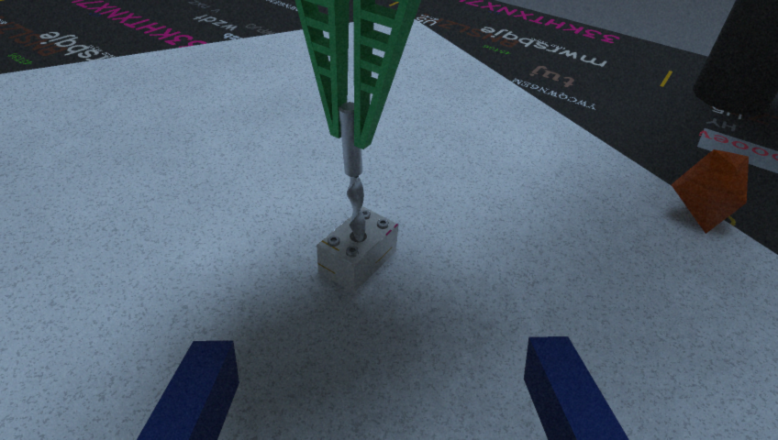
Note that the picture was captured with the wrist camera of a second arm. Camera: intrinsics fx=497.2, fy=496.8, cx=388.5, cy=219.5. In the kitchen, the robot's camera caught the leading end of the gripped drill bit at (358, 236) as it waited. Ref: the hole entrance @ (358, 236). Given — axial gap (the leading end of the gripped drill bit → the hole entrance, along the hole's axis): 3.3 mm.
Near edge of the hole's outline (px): (358, 242)
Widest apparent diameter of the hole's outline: 17 px
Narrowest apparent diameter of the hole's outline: 12 px
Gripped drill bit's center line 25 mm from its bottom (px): (355, 194)
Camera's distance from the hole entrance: 22.6 cm
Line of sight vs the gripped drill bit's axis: 44°
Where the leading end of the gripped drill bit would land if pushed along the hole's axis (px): (358, 241)

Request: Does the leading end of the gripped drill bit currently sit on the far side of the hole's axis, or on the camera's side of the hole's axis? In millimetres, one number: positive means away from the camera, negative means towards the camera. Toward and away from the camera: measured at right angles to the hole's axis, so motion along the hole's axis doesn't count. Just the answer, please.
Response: -3.5

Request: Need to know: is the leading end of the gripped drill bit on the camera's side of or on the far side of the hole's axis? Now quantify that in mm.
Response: 3.5 mm to the camera's side

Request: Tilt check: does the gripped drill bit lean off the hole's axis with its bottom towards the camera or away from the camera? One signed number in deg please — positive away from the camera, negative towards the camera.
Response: 3

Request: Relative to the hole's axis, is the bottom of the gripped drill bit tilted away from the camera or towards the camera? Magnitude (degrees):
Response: 3° away

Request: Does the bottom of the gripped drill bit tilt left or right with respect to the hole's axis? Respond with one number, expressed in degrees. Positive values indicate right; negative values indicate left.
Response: 4

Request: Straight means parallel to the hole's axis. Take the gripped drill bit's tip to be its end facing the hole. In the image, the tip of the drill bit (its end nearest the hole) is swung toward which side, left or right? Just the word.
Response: right
